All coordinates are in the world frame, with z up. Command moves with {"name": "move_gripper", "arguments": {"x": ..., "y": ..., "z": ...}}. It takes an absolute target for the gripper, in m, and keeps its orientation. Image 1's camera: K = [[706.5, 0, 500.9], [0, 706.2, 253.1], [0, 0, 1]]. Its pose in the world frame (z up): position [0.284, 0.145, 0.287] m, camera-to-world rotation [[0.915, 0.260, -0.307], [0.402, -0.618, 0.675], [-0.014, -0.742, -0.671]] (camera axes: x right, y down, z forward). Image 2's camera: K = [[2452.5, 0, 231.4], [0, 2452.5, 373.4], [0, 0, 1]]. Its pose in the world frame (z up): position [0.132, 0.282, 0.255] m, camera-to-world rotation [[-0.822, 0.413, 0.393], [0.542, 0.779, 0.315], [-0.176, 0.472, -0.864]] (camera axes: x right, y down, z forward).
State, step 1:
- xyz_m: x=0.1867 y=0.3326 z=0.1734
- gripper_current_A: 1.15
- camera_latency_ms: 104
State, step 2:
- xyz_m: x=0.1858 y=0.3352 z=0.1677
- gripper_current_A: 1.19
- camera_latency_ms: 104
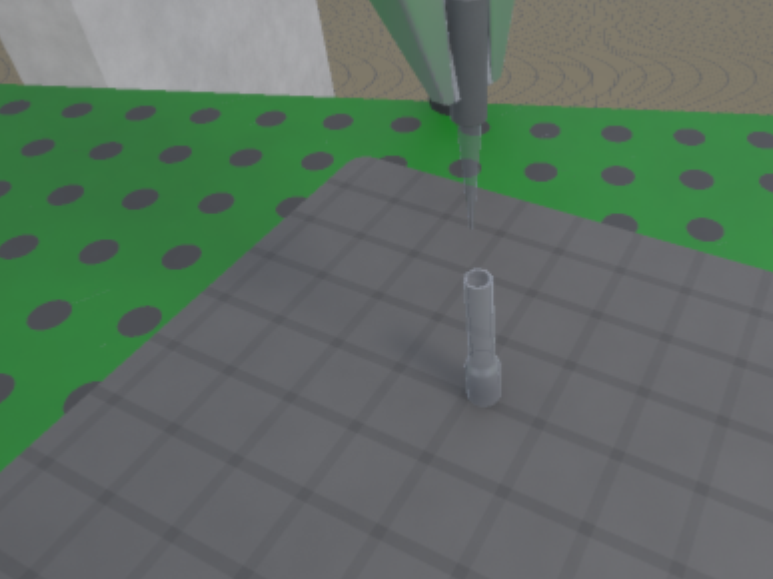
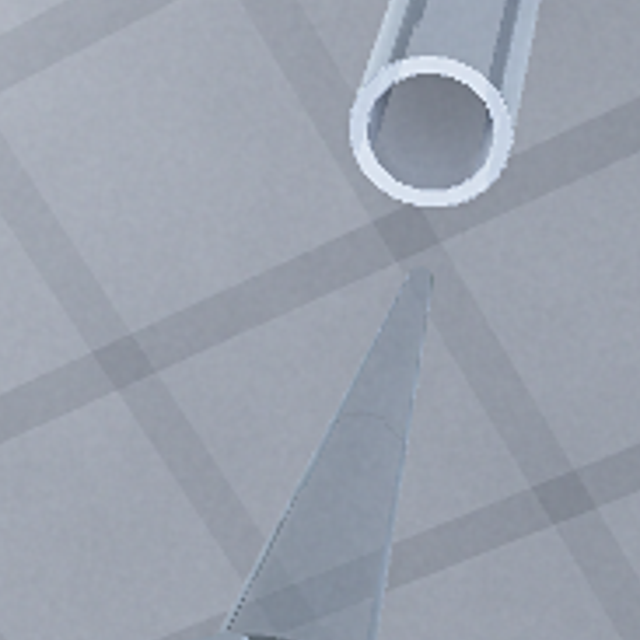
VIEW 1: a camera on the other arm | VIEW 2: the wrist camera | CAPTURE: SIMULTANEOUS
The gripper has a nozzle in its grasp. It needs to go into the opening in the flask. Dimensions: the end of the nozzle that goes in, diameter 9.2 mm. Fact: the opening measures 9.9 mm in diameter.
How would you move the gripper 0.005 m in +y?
{"name": "move_gripper", "arguments": {"x": 0.1858, "y": 0.3402, "z": 0.1677}}

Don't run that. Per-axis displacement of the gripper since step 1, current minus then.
x=-0.0009 y=0.0026 z=-0.0057

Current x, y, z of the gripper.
x=0.1858 y=0.3352 z=0.1677
